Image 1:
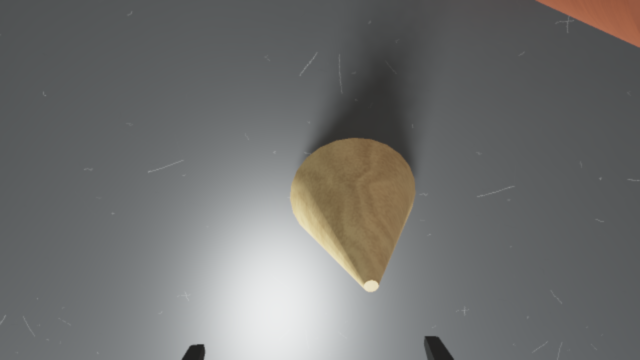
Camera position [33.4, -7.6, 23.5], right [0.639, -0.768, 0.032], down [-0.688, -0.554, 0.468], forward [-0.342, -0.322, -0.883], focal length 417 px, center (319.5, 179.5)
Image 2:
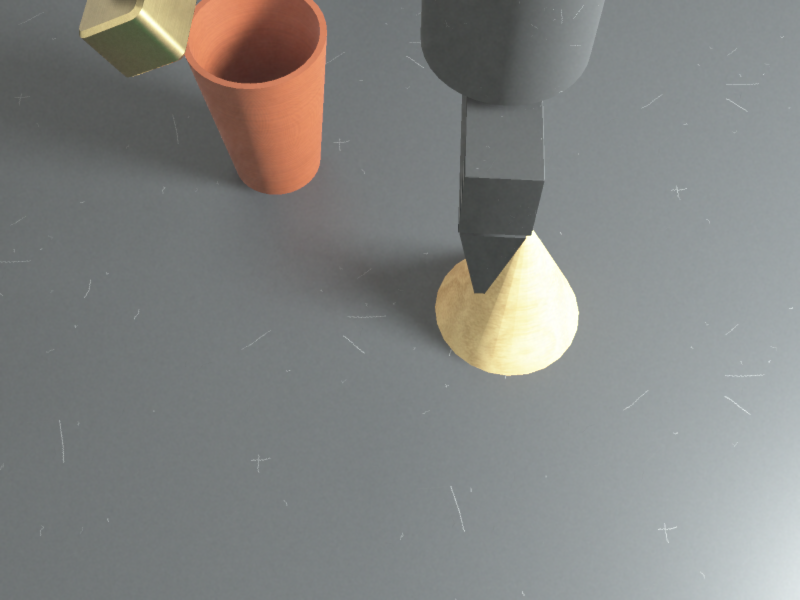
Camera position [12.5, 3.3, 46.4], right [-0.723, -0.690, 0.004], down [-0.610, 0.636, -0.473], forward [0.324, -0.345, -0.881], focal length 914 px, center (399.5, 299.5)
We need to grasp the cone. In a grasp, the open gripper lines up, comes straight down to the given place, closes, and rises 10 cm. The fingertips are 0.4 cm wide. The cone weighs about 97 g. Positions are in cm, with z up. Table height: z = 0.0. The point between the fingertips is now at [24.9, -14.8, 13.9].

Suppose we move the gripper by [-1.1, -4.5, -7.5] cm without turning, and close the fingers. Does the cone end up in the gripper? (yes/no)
no
